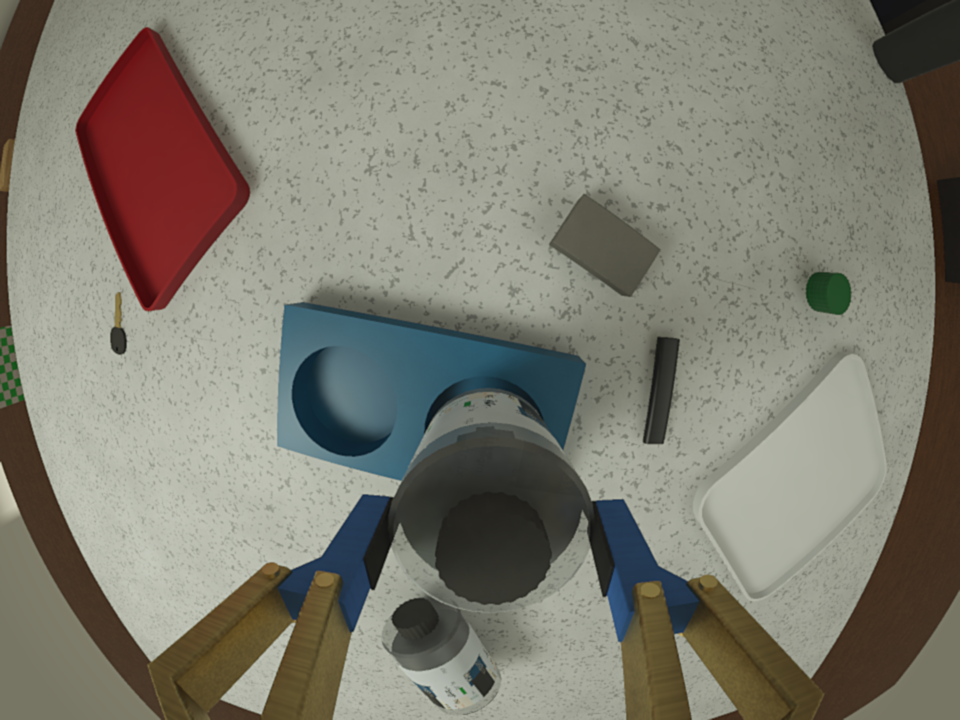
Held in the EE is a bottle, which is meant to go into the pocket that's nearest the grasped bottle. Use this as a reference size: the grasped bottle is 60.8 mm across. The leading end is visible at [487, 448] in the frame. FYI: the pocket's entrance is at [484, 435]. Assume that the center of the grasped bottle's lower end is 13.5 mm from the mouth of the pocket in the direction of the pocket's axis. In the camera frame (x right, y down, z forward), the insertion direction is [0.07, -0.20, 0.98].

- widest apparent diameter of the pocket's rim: 121 px
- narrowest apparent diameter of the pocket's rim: 111 px
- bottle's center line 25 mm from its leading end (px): [488, 465]
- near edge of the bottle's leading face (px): [493, 392]
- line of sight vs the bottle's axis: 18 degrees
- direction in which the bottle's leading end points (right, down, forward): [0.01, -0.09, 1.00]
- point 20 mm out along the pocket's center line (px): [482, 451]
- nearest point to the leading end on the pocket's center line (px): [482, 445]
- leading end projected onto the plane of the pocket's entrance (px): [488, 437]
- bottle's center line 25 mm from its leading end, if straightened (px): [484, 471]
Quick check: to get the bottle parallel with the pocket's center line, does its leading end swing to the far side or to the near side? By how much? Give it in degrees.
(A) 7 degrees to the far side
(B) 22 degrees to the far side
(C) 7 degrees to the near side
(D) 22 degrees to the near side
C
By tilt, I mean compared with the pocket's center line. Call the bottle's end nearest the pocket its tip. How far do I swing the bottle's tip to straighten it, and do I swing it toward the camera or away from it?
7°, toward the camera
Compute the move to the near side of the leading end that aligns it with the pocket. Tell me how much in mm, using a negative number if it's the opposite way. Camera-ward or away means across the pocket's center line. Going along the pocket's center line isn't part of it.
1.0
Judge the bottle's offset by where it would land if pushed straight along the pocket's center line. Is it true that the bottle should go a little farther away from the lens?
No
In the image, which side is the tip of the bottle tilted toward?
Left
